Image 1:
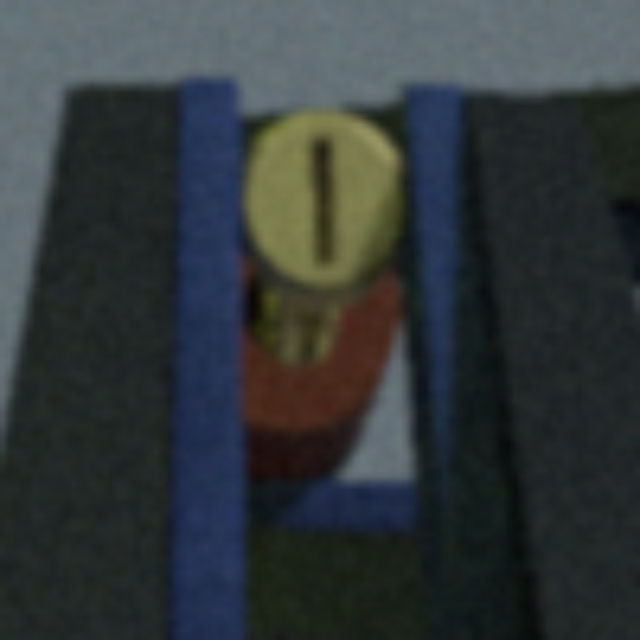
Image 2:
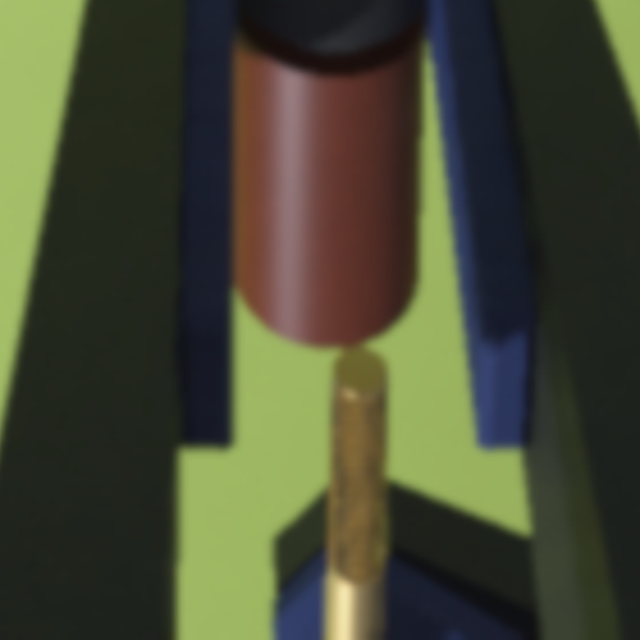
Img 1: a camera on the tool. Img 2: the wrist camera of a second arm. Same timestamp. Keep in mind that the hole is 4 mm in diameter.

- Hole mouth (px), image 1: [289, 306]
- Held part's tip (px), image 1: [297, 326]
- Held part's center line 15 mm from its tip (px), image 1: [312, 250]
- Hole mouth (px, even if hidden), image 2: [326, 267]
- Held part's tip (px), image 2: [360, 369]
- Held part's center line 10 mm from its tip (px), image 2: [357, 524]
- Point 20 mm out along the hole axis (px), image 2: [321, 579]
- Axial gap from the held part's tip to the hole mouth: 6.3 mm
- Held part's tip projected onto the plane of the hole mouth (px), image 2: [362, 269]
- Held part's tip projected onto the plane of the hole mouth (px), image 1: [291, 353]
